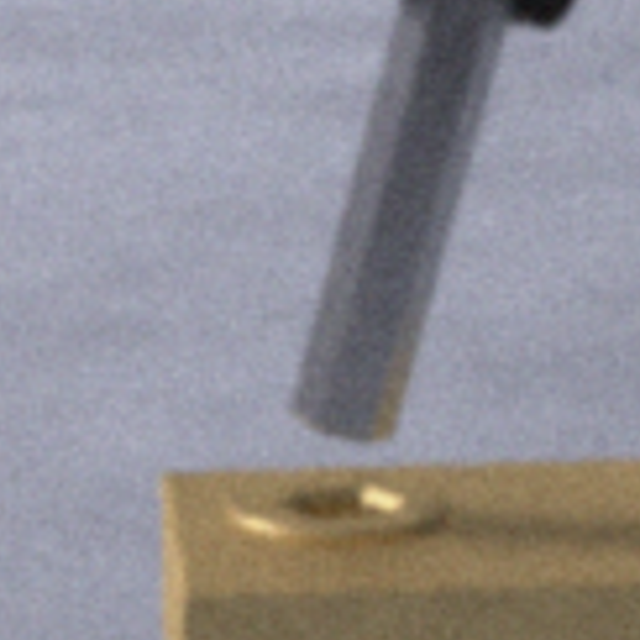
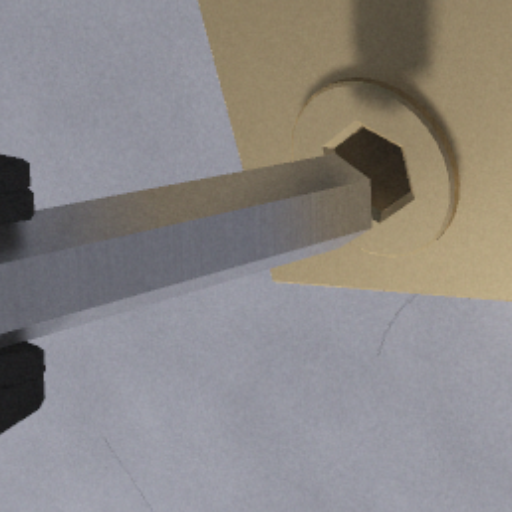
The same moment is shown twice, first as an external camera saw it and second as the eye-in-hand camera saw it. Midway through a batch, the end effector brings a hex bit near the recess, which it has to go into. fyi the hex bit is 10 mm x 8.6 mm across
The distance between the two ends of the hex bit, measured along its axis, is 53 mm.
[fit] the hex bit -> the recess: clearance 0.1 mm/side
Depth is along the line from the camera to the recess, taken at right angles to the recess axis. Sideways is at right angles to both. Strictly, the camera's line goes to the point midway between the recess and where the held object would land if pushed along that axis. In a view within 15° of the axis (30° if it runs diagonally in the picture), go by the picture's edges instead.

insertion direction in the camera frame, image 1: [0.04, 0.97, 0.23]
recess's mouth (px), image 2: x=367, y=172
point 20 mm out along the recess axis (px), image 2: x=260, y=253
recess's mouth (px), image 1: x=339, y=503
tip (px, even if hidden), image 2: x=340, y=200
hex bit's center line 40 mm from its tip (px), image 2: x=31, y=275
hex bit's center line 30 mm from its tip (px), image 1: x=425, y=117
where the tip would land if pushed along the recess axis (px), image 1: x=340, y=506
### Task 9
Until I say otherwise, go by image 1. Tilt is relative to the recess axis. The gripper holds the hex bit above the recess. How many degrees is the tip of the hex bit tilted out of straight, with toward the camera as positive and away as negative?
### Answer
+3°
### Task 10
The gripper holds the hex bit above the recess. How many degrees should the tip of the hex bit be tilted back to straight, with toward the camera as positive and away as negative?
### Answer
-3°
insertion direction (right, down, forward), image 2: [0.56, -0.38, 0.74]
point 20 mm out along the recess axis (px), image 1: x=337, y=293
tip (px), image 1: x=339, y=429
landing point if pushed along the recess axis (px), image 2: x=376, y=172
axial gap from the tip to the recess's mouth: 7.4 mm
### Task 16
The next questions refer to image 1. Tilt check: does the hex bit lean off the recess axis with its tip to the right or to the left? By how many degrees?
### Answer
left, 15°
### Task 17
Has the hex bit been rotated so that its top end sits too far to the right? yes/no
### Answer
yes
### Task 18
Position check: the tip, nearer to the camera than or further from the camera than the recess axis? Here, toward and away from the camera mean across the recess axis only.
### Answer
nearer
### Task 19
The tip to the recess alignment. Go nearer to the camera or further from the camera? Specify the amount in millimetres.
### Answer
further, 1.2 mm
